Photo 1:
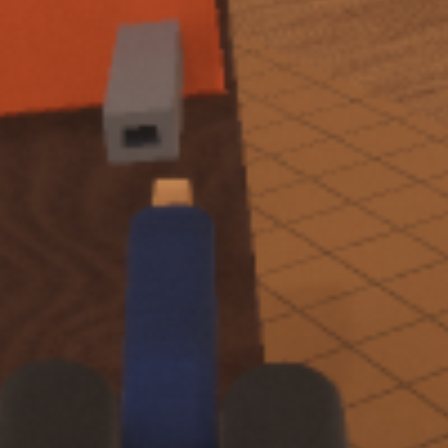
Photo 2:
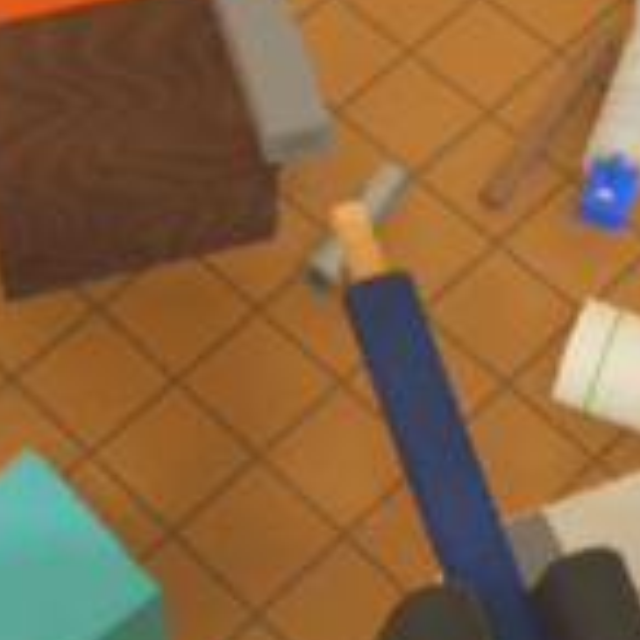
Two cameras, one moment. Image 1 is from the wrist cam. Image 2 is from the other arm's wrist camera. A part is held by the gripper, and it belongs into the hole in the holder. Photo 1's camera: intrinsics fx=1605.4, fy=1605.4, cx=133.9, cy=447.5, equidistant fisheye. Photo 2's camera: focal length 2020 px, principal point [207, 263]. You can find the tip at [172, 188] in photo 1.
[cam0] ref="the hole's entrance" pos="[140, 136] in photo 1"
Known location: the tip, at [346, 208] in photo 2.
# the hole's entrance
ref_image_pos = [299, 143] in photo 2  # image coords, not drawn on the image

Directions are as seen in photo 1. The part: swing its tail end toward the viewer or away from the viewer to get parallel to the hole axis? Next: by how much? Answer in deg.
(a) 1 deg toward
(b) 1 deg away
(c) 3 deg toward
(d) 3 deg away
c
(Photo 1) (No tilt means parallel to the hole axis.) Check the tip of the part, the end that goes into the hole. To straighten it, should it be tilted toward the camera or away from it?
Away from it
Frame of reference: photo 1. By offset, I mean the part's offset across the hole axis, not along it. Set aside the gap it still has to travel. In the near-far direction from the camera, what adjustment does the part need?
Move it nearer the camera.
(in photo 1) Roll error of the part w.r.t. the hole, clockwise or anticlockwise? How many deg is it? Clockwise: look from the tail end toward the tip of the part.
Can't tell exactly from this view: somewhere between 23 deg clockwise and 7 deg anticlockwise. I'd look again from closer, or from another side.
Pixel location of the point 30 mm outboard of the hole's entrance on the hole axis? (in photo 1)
[128, 240]
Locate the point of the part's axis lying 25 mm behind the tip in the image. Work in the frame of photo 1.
[171, 294]
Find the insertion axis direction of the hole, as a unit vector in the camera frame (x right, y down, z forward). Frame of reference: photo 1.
[0.05, -0.53, 0.85]
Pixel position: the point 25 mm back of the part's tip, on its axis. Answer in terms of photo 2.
[407, 373]
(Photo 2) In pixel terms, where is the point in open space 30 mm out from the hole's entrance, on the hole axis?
[367, 334]
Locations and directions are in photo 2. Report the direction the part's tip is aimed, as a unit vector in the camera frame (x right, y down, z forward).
[-0.28, -0.85, 0.45]
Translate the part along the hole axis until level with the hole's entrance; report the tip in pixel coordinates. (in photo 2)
[325, 150]
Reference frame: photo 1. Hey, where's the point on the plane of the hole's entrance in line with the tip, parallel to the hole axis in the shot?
[174, 157]
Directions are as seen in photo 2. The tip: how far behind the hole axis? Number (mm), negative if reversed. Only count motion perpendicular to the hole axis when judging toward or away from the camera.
+4.0
